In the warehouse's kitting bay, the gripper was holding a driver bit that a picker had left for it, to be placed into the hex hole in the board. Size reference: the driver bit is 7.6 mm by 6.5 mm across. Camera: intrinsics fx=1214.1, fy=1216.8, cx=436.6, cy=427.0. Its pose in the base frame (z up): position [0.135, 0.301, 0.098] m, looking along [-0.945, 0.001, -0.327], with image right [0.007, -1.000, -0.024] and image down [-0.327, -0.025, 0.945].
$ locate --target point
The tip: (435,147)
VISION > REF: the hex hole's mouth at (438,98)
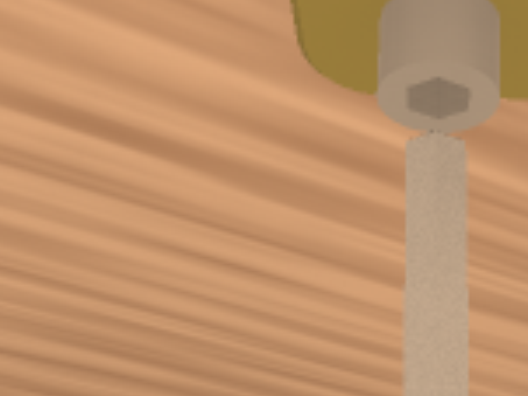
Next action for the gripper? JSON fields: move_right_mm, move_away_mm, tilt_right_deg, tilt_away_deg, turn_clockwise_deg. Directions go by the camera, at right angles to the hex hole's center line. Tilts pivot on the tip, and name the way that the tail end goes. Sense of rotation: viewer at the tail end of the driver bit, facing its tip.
{"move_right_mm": 0.1, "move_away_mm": 0.1, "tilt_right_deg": -2, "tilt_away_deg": 2, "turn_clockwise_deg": 0}
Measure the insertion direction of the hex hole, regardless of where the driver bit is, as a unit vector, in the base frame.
[0.00, 0.00, -1.00]
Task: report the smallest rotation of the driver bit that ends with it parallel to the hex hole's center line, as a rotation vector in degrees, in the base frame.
[-2, -2, 0]
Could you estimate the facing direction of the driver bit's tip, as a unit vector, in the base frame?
[-0.03, 0.03, -1.00]
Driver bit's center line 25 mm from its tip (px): (436,354)
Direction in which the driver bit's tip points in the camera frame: [0.00, -0.94, 0.35]
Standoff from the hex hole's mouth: 6.4 mm
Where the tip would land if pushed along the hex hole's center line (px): (437,98)
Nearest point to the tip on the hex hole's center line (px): (436,148)
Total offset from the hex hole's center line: 0.1 mm
